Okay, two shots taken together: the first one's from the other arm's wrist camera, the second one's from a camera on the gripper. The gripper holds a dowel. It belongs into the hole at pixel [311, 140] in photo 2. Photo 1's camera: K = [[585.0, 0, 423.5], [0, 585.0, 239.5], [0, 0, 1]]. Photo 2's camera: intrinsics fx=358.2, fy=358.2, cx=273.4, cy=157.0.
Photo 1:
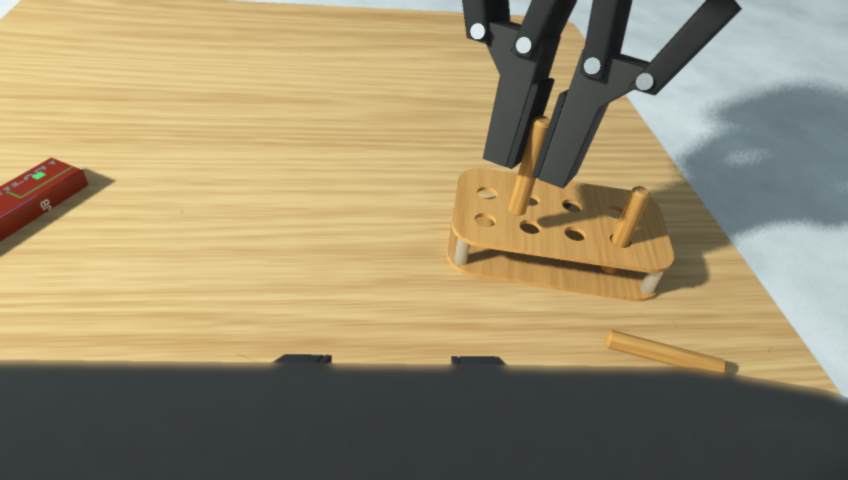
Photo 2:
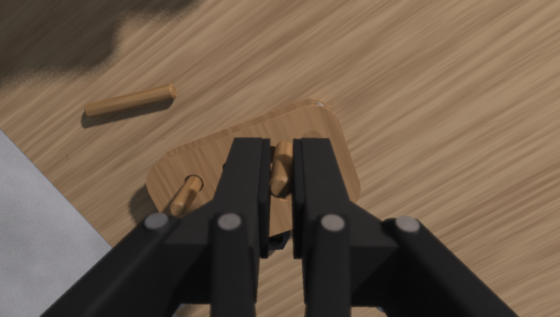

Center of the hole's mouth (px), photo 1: [485, 220]
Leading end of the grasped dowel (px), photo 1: [516, 211]
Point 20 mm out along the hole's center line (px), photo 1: [494, 177]
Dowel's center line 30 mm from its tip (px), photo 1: [536, 143]
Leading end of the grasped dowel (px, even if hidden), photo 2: [284, 148]
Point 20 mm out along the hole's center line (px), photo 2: [316, 157]
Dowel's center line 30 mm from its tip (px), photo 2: [281, 176]
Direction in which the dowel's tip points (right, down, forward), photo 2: [0.06, -0.29, 0.95]
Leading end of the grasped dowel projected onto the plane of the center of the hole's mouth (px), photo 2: [284, 141]
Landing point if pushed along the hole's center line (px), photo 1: [511, 230]
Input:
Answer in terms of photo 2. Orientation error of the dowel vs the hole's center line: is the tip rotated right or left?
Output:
Right
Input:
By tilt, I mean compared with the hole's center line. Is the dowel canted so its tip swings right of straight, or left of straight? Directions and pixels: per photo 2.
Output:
Right
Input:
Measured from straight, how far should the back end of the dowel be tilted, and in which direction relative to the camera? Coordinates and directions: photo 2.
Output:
2°, away from the camera
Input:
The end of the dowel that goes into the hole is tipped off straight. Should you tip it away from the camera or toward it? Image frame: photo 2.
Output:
toward
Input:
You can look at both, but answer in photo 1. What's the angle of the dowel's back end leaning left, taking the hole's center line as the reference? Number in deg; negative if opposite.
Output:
-2
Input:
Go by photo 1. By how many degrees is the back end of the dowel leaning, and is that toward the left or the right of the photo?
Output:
2°, toward the right.
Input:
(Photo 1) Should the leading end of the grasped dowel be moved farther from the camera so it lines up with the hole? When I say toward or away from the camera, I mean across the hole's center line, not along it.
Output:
Yes
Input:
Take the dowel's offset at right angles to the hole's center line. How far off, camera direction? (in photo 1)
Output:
2 mm too close to the camera.
